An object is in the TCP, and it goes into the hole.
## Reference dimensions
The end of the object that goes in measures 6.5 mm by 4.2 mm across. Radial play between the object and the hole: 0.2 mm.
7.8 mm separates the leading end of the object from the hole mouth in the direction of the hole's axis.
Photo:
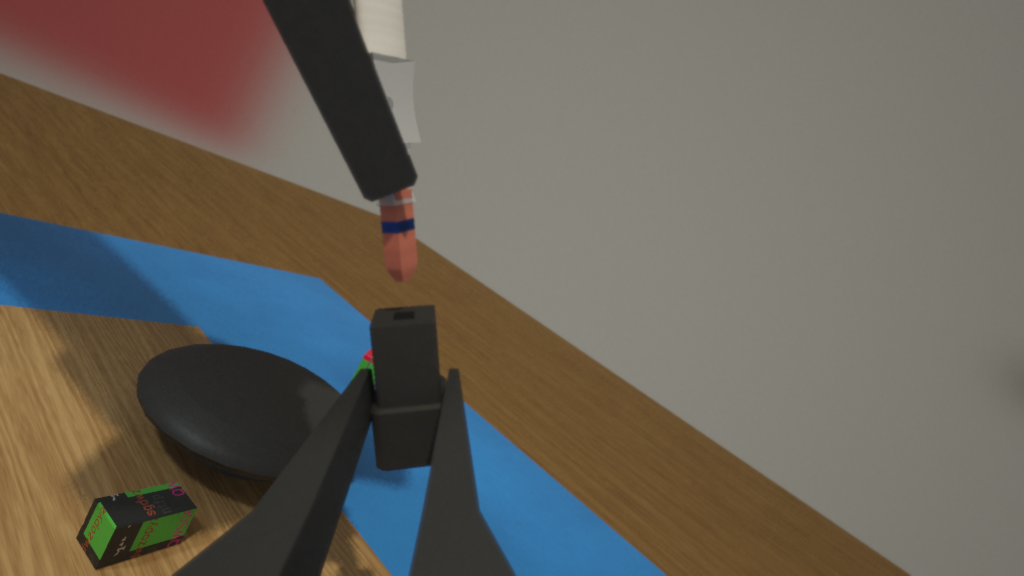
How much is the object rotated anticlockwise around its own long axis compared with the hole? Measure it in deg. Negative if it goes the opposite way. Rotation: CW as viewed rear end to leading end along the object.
-32
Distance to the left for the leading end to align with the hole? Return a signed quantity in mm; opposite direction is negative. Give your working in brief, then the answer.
Leading end at (403, 280), hole at (404, 315)
Gap along the axis ≈ 7.8 mm
Pushed straight in, it lands at (405, 313)
Its miss has a component of 2.0 px to the right
Scale that way ≈ 4.45 px/mm
Offset = 2.0 / 4.45 = 0.4 mm
Final answer: 0.4
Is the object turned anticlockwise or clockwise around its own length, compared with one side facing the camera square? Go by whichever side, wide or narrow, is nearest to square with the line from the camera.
Clockwise
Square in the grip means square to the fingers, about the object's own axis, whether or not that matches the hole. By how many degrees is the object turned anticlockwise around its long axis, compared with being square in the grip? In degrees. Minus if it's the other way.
-32
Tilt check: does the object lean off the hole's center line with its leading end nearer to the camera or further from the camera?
Further
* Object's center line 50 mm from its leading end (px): (382, 42)
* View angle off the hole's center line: 75°
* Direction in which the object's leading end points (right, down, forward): [0.03, 0.97, 0.26]
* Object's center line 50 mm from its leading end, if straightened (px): (383, 44)
